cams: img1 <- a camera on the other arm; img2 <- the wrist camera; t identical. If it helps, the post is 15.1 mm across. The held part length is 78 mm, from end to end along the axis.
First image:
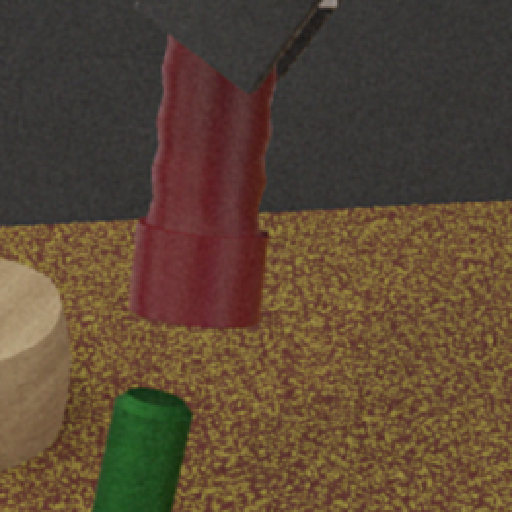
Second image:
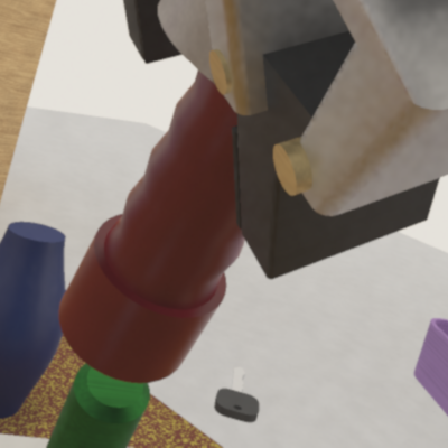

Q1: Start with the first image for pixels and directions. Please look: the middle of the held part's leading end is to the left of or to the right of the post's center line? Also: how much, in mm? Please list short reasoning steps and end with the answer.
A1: Leading end at (193, 314), post at (156, 397)
Gap along the axis ≈ 16.9 mm
Pushed straight on, it lands at (175, 401)
Its miss has a component of 19.7 px to the right
Scale that way ≈ 5.35 px/mm
Offset = 19.7 / 5.35 = 3.7 mm
Answer: Right, 3.7 mm
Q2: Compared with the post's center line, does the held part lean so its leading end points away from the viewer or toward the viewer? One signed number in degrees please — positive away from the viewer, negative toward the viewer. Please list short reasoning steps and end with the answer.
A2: If it were straight, the held part would be seen about 78° from end-on
It's seen about 79° from end-on
Its back end leans 79 - 78 = 1° away from the viewer, so its leading end points toward the viewer
Answer: -1
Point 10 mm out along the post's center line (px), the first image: (166, 346)
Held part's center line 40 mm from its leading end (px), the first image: (216, 98)
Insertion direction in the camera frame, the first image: [-0.21, 0.96, 0.18]
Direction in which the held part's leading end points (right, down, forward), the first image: [-0.11, 0.98, 0.16]
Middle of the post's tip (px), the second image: (115, 382)
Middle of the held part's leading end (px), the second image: (124, 326)
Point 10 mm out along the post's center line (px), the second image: (131, 348)
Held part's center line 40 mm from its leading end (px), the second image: (224, 156)
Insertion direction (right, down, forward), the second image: [-0.39, 0.80, 0.46]
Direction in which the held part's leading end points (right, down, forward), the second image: [-0.47, 0.79, 0.40]
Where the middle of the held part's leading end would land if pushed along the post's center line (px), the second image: (98, 386)
